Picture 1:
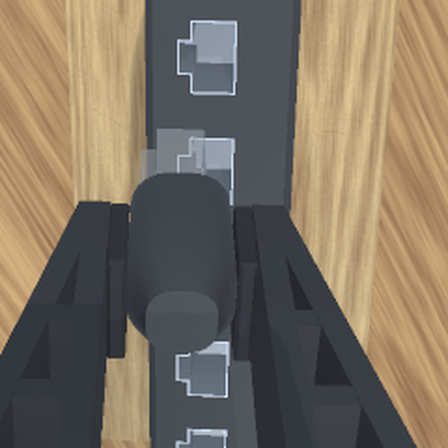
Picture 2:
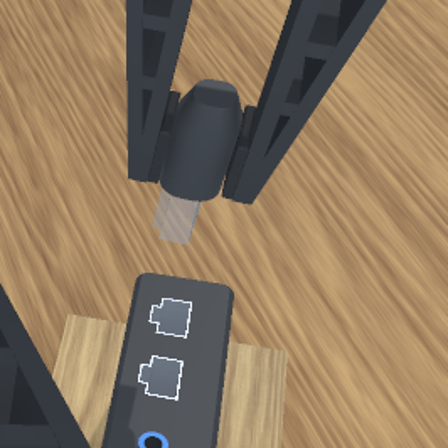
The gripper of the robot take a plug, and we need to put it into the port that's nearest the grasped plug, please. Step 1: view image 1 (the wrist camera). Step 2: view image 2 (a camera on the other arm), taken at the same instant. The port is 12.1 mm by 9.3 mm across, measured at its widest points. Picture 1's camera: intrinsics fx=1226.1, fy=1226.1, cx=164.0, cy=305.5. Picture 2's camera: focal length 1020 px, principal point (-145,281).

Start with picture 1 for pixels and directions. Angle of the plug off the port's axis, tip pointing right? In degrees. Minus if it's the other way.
-5
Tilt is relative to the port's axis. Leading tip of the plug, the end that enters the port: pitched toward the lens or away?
Toward the lens
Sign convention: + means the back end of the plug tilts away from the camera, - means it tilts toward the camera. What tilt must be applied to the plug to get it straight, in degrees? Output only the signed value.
-3
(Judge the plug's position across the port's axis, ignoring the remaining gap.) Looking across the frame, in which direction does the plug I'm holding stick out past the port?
To the left.
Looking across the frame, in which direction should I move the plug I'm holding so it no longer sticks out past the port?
To the right.
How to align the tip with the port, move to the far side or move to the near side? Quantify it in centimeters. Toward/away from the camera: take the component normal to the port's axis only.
Near side, 0.4 cm
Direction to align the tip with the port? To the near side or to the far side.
Near side
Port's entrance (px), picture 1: (213,58)
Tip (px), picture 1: (179,165)
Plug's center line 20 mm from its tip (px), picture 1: (180,235)
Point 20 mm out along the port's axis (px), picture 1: (207,100)
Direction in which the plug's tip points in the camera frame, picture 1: [0.00, -0.55, 0.83]
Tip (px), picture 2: (177,225)
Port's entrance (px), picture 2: (174,317)
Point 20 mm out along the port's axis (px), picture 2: (183,264)
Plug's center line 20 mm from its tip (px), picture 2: (194,164)
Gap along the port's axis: 3.6 cm
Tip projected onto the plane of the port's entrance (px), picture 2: (160,325)
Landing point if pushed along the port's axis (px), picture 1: (194,79)
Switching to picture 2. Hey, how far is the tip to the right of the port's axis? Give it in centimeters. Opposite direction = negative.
-0.3
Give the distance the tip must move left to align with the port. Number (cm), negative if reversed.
-0.3
